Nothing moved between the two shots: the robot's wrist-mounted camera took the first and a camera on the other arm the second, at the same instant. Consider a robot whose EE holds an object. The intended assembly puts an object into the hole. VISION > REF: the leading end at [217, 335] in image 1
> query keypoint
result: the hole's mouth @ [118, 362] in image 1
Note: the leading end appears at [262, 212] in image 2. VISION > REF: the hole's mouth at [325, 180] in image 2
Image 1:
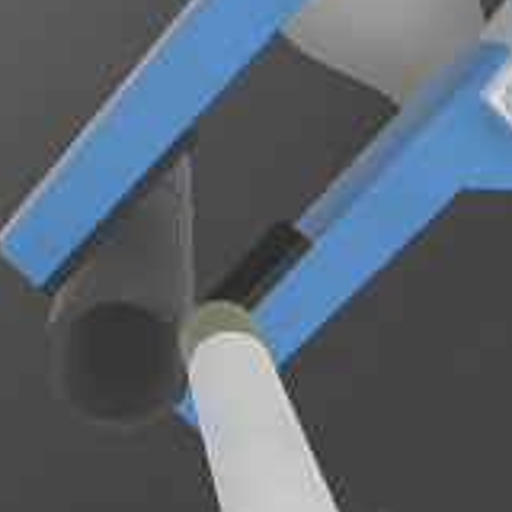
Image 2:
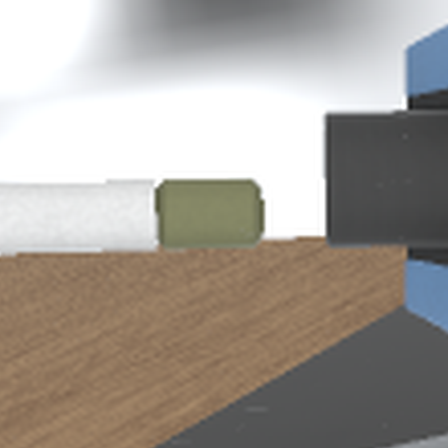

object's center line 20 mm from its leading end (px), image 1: [241, 404]
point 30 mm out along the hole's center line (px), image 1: [104, 498]
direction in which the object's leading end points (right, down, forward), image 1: [-0.05, -0.24, 0.97]
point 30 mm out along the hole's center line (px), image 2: [59, 184]
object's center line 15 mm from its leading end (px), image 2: [119, 215]
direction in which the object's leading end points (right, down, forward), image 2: [0.99, -0.02, 0.16]
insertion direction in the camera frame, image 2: [1.00, -0.02, 0.06]
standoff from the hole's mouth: 7 mm
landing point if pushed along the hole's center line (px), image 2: [326, 211]
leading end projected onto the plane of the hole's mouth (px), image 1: [216, 310]
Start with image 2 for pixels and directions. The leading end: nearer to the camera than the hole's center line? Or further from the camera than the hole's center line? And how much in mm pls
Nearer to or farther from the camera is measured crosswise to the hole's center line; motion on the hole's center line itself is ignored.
11 mm nearer
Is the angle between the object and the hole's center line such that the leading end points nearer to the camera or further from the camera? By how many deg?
6 degrees further
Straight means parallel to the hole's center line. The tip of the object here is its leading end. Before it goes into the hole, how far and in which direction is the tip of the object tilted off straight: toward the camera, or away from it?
6° away from the camera
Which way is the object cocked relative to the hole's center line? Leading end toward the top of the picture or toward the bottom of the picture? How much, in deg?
0 degrees
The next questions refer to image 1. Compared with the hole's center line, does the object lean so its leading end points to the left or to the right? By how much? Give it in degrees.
4 degrees left
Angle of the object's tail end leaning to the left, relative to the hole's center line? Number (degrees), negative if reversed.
-4
